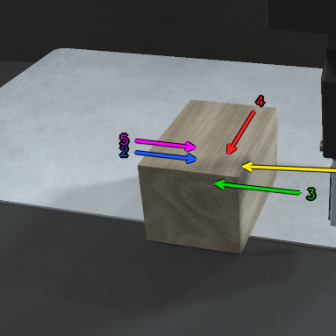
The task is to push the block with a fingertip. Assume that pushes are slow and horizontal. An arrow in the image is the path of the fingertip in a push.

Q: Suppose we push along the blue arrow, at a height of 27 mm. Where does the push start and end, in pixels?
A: From [136, 152] to [194, 159]

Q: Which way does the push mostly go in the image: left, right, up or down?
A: right

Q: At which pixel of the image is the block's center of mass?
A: [214, 171]

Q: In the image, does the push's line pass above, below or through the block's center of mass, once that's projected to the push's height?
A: Through it

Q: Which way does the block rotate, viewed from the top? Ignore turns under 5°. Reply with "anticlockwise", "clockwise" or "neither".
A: neither
